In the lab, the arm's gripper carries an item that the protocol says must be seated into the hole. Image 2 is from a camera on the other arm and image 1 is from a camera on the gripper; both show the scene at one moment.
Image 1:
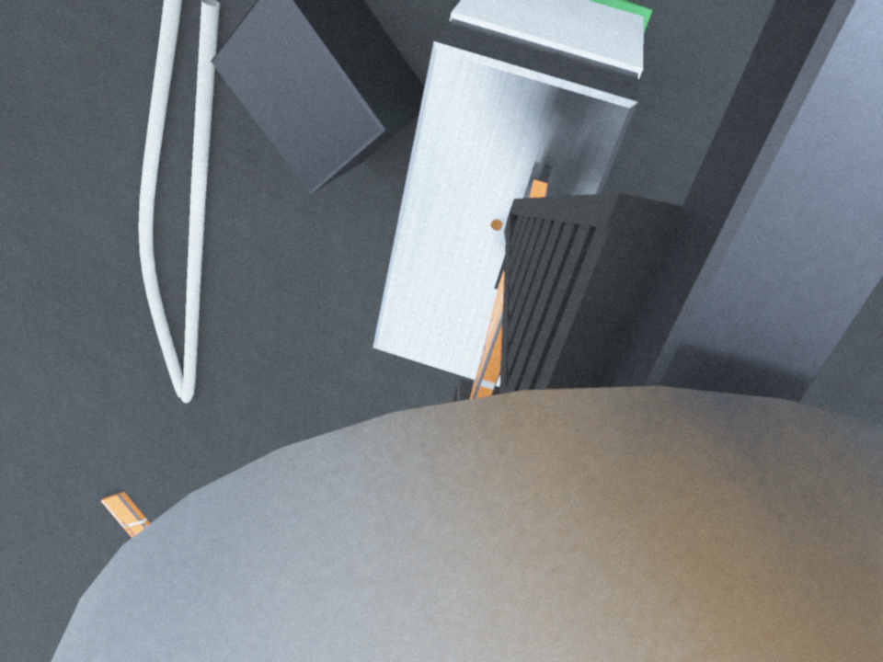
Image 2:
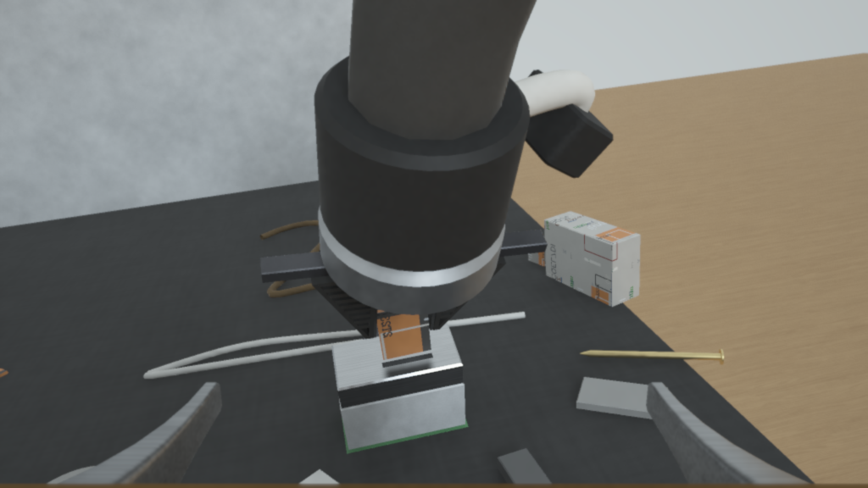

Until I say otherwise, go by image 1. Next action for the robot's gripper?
It's lined up and straight, so push it straight in.
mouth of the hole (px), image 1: (522, 232)
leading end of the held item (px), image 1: (518, 245)
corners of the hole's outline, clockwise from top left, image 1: (534, 161), (556, 167), (512, 294), (493, 288)
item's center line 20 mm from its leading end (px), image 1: (502, 321)
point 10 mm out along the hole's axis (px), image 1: (514, 264)
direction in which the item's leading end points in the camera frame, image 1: [0.20, -0.63, 0.75]
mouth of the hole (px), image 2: (407, 360)
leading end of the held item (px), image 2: (407, 353)
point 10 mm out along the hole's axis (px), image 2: (406, 345)
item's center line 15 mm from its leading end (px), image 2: (404, 332)
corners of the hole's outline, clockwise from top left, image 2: (381, 362), (431, 352), (433, 357), (382, 367)
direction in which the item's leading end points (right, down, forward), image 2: [0.07, 0.78, 0.62]
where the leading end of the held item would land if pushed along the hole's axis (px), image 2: (407, 360)
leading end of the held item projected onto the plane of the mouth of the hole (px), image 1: (522, 231)
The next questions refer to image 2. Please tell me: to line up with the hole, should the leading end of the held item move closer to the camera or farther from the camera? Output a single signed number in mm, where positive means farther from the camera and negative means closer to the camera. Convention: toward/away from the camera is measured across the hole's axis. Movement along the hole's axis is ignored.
-0.1
